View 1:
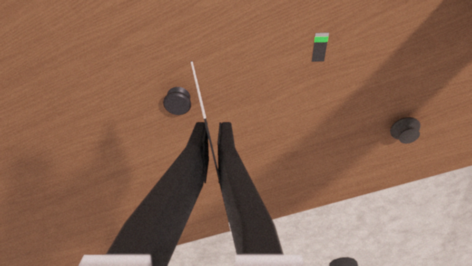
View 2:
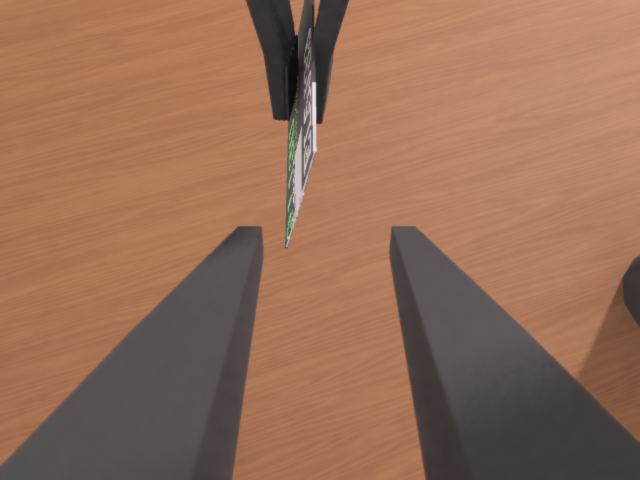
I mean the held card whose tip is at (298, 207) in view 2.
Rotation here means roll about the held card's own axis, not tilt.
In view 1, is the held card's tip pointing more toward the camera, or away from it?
Away
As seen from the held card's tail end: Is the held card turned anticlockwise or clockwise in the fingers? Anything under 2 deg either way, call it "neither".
Anticlockwise
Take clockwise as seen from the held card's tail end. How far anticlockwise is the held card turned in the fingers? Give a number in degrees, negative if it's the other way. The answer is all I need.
11.4
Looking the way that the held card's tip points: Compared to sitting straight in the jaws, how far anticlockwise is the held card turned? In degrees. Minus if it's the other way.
11.4
